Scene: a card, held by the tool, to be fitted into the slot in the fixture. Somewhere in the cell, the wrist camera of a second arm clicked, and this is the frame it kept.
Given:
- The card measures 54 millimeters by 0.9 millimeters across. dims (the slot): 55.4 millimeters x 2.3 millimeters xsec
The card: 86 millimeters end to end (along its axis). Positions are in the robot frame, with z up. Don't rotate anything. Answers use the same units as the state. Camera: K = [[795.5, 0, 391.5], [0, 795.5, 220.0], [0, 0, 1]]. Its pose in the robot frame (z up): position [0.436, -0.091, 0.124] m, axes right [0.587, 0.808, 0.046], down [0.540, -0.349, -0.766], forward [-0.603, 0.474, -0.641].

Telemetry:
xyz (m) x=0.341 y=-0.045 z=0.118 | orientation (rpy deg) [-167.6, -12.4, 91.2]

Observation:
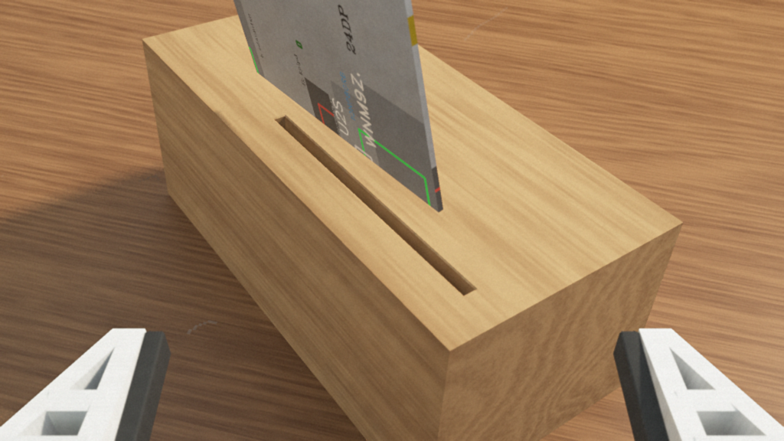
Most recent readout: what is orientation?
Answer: [-167.6, -12.4, 91.2]
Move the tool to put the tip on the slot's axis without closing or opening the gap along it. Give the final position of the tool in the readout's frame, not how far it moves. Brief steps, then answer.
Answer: Now at x=0.341 y=-0.045 z=0.118
Move by x=0.007 y=0.000 z=0.000
x: 0.341 + 0.007 = 0.348
y: -0.045 + 0.000 = -0.045
z: 0.118 + 0.000 = 0.118
Answer: x=0.348 y=-0.045 z=0.118
